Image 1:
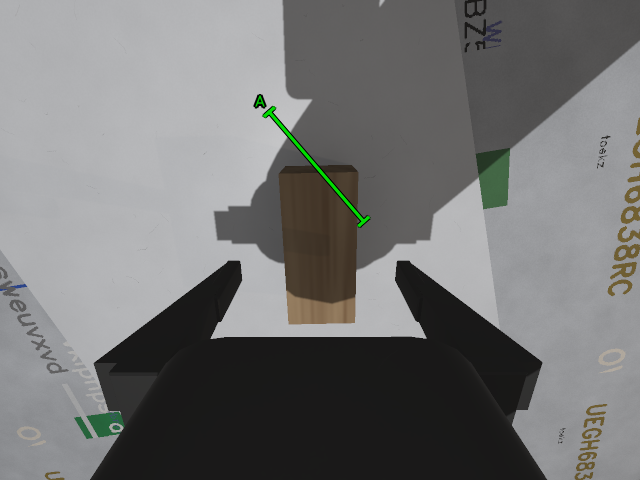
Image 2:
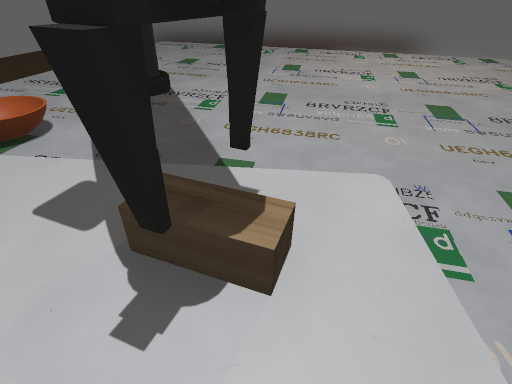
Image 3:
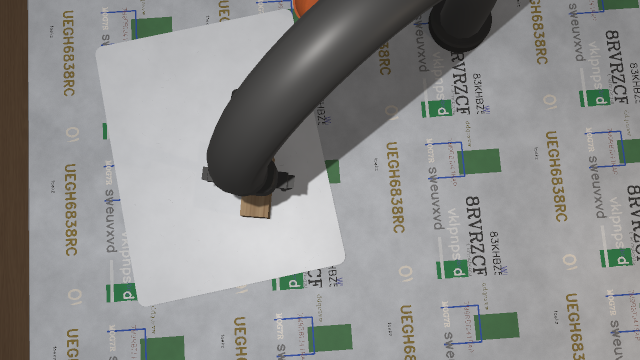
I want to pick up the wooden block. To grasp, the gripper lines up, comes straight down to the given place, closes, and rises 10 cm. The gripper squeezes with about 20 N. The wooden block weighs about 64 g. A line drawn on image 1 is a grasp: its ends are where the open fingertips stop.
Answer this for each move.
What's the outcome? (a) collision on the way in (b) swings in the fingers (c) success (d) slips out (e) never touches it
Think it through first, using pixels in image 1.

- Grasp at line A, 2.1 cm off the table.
Open fingertips: [269, 112] and [363, 221]
Way in: clear.
The fingers overlap it by 1.2 cm from their tips.
They meet a corner or a slope.
That's too steep for friction to hold.
Answer: d
